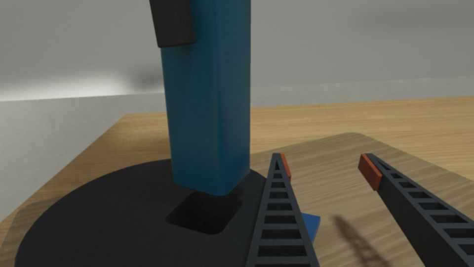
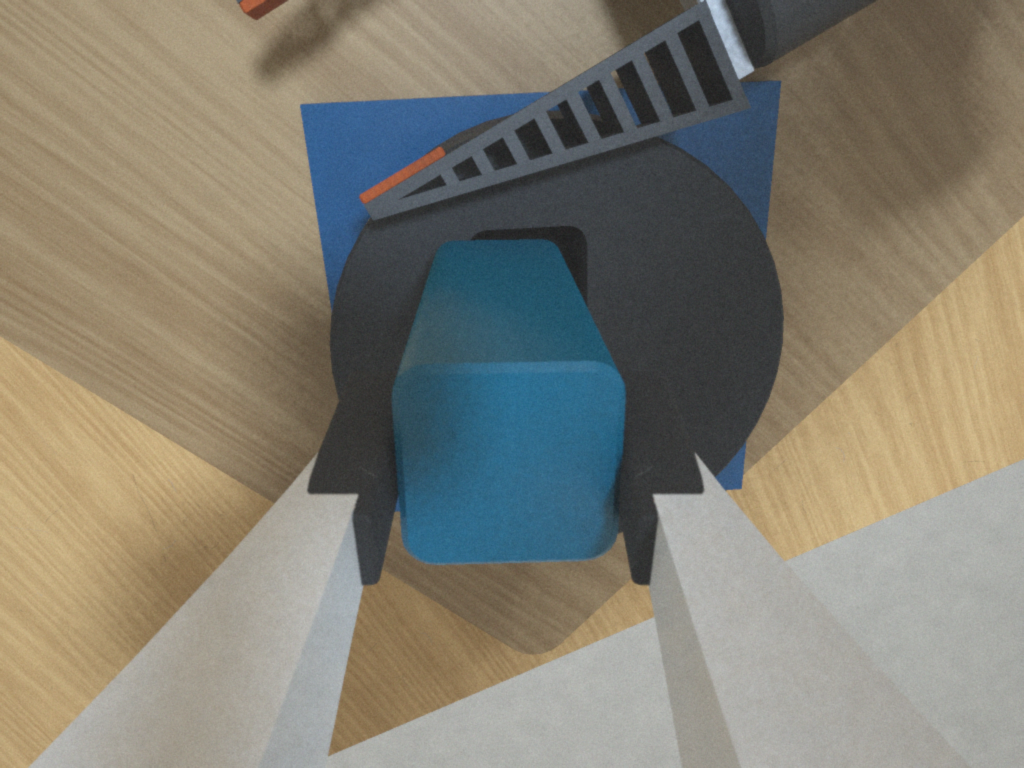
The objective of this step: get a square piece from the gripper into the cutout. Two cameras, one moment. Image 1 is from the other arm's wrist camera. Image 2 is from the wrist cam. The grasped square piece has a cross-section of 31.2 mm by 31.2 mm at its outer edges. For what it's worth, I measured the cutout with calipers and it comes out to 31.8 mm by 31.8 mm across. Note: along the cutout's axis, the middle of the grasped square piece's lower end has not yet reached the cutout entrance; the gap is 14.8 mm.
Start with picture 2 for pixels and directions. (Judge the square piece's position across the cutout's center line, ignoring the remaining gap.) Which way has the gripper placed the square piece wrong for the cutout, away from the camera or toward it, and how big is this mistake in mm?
Toward the camera, 2 mm.
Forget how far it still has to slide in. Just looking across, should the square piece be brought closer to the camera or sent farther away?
farther away
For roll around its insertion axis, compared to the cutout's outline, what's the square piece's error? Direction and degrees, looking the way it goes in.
Clockwise 2.4°
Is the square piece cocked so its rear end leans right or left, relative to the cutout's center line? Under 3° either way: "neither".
neither
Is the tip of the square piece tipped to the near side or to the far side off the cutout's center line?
Far side
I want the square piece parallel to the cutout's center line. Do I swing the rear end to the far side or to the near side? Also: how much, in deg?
2.6° to the far side
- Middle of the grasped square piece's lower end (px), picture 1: [212, 177]
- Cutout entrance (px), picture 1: [205, 210]
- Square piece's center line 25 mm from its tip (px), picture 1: [210, 131]
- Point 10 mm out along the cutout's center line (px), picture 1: [203, 193]
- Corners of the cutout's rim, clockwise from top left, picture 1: [160, 221], [195, 189], [246, 200], [217, 237]
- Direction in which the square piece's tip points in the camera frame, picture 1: [0.01, 0.93, 0.37]
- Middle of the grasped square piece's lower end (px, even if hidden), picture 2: [498, 301]
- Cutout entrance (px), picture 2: [529, 286]
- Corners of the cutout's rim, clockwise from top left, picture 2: [466, 231], [587, 224], [587, 337], [474, 344]
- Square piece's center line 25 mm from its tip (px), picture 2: [500, 330]
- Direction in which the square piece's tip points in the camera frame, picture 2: [-0.04, -0.36, 0.93]
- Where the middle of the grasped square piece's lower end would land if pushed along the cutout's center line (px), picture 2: [497, 284]
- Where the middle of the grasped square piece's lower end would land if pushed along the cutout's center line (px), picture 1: [215, 201]
